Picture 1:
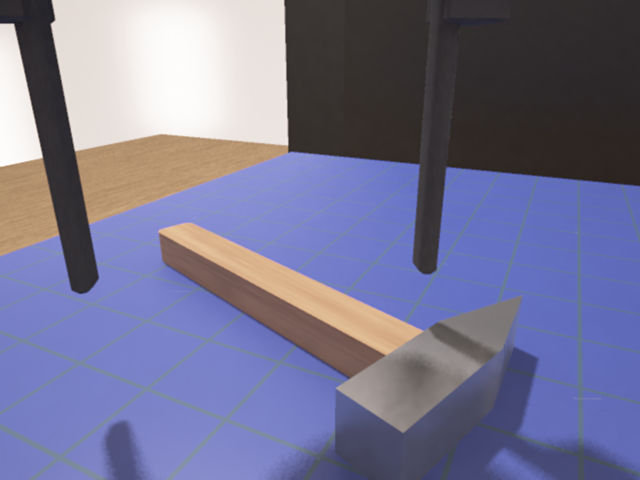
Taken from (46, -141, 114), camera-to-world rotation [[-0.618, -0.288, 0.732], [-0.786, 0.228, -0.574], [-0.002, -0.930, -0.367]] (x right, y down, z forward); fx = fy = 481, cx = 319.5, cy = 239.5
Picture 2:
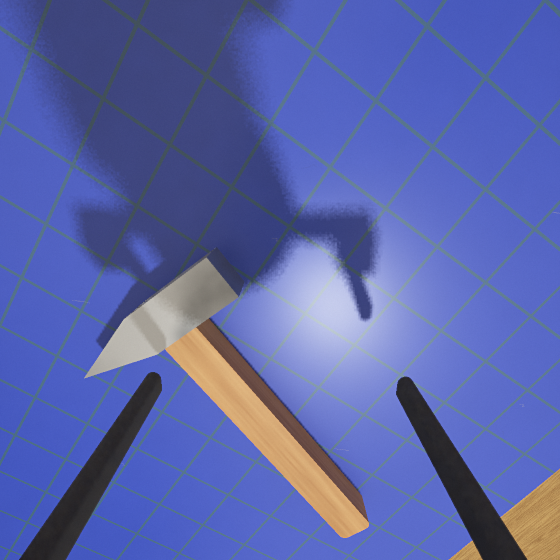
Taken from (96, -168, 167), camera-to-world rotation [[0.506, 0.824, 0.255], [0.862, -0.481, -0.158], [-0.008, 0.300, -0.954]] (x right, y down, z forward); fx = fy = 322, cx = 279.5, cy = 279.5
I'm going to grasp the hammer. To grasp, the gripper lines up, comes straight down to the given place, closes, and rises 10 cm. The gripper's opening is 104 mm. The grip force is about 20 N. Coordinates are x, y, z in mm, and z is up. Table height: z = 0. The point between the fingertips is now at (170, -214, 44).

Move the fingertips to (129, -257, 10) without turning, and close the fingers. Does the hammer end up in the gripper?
Yes.

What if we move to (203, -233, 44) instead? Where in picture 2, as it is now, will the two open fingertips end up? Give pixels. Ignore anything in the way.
(171, 448) and (387, 452)

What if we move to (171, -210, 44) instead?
(170, 379) and (403, 383)

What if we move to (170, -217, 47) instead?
(153, 389) and (391, 393)

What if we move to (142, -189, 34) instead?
(177, 297) and (412, 301)

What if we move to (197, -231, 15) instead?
(185, 398) and (370, 401)
